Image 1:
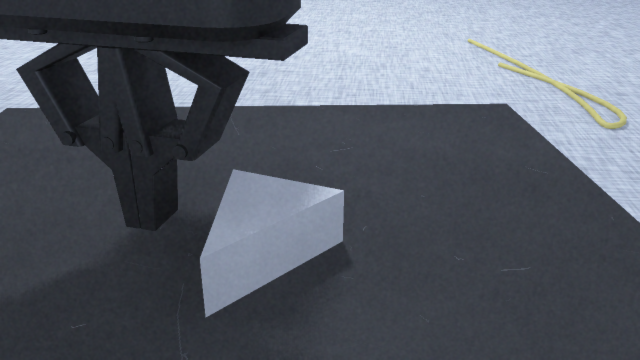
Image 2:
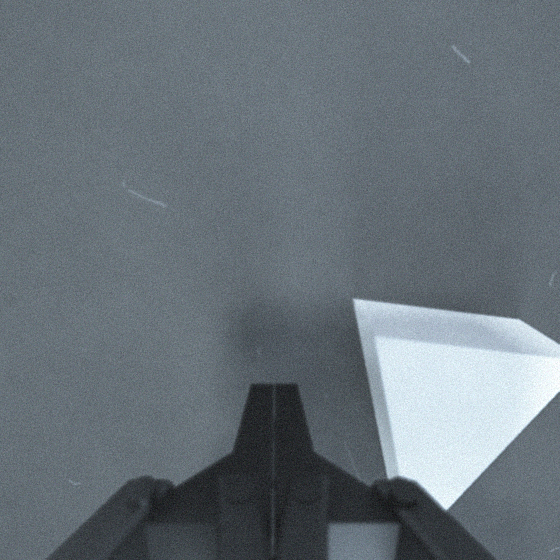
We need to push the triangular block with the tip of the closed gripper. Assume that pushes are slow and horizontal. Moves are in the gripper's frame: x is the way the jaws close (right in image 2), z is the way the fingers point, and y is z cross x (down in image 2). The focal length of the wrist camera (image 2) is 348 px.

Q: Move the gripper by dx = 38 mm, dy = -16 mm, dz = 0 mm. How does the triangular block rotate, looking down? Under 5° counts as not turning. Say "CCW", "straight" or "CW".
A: CW

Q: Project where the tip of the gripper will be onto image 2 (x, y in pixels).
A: (431, 355)

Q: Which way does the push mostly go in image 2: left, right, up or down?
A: right

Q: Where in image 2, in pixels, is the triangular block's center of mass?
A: (435, 395)

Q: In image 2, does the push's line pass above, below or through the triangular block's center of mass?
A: Above it

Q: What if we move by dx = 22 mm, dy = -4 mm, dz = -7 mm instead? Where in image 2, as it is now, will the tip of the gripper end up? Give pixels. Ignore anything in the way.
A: (368, 420)
